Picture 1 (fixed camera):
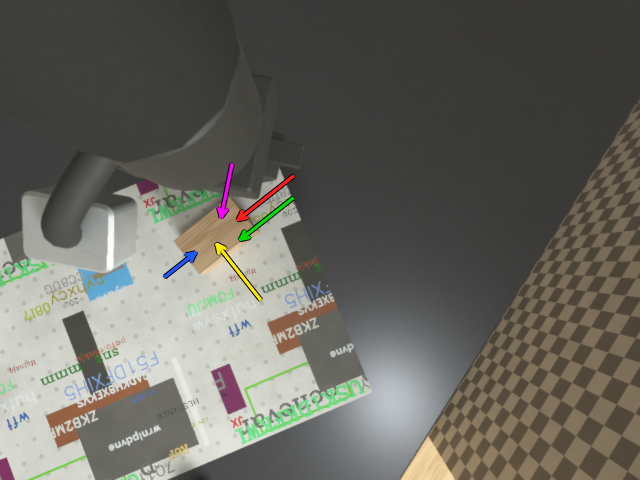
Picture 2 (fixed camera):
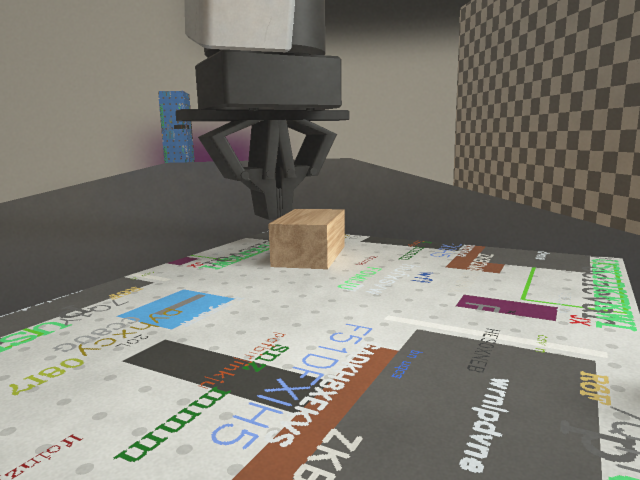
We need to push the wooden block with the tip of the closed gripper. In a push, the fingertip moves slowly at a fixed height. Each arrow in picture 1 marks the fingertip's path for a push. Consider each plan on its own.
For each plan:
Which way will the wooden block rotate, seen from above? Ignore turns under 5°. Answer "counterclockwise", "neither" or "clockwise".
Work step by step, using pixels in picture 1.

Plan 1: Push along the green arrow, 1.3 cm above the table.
Center of mass: [218, 236]
Path: [292, 198] to [240, 239]
Looking along the push, its line passes 1.2 cm left of the center of mass.
Pushing on the left turns it clockwise.
Answer: clockwise

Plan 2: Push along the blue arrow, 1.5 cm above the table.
Center of mass: [218, 236]
Path: [165, 276] to [194, 253]
The line of the push goes through the center of mass.
That leaves almost no lever to turn it.
Answer: neither
